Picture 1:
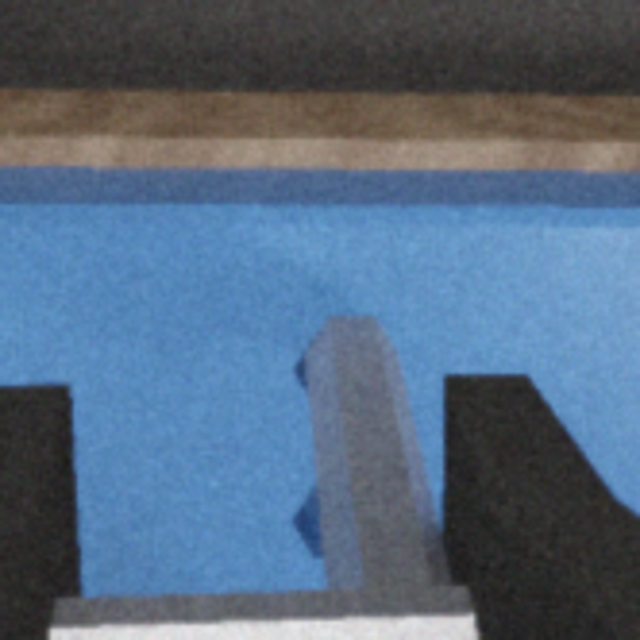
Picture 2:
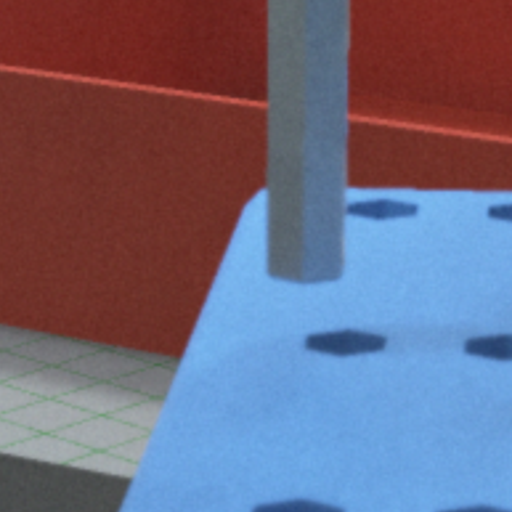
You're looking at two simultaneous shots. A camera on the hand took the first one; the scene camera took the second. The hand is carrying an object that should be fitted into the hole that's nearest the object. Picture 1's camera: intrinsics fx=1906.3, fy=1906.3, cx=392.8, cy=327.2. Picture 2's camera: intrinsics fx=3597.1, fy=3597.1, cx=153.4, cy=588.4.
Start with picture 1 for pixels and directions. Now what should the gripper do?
Shift the object 1.3 mm to the left and 3.9 mm away from the viewer. Then guide it straight in.
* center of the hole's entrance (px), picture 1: [340, 370]
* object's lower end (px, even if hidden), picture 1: [351, 352]
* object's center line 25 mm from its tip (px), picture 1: [367, 449]
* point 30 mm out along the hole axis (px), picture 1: [358, 485]
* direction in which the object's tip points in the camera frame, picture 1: [-0.07, -0.30, 0.95]
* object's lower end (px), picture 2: [305, 274]
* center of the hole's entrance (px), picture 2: [345, 342]
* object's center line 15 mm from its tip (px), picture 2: [307, 126]
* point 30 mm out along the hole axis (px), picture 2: [347, 45]
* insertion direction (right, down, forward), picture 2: [0.01, 0.93, 0.36]
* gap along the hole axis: 6.8 mm
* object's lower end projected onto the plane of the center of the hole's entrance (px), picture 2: [305, 339]
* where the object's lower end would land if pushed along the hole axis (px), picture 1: [347, 330]
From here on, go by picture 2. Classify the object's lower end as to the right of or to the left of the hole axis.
left
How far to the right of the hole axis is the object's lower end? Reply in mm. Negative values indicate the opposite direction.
-4.0
